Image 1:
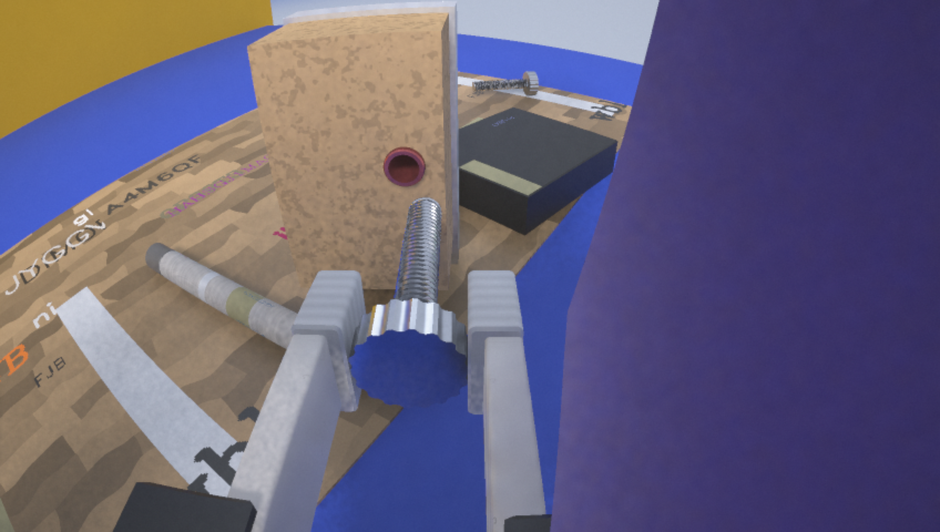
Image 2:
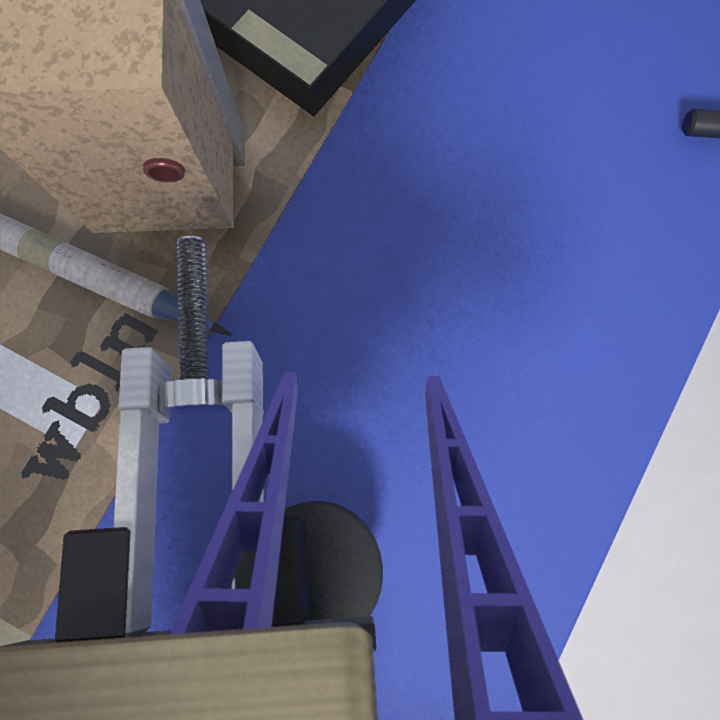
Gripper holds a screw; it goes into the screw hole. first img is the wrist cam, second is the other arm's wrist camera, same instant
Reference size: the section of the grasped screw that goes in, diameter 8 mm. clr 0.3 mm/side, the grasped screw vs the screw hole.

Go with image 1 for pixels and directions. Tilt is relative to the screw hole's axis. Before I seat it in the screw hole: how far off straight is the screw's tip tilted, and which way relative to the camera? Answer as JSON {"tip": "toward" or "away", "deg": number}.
{"tip": "away", "deg": 2}
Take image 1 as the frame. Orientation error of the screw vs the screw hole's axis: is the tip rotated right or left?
Left
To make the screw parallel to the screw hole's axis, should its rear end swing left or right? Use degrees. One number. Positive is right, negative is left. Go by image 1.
-2
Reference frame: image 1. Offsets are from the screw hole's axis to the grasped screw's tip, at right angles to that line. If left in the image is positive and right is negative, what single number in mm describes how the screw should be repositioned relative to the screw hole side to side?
+8 mm
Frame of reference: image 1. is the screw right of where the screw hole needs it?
yes
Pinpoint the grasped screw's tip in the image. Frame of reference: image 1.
(425, 211)
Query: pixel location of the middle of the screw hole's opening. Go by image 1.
(403, 169)
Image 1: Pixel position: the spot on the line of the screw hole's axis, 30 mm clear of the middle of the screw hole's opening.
(385, 231)
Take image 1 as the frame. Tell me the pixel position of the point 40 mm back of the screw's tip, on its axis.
(412, 333)
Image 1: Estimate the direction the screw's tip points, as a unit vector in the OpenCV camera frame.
[-0.01, -0.61, 0.79]
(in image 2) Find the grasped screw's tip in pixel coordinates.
(190, 240)
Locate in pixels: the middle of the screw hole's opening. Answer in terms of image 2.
(164, 174)
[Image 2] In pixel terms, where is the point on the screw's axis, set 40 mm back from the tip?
(194, 377)
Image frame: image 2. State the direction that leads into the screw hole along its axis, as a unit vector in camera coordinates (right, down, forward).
[-0.04, -0.98, 0.18]
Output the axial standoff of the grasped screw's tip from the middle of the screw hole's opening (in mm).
20 mm
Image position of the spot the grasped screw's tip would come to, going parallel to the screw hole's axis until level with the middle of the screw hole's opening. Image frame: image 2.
(191, 174)
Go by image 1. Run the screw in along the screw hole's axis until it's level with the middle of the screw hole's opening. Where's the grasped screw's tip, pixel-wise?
(432, 171)
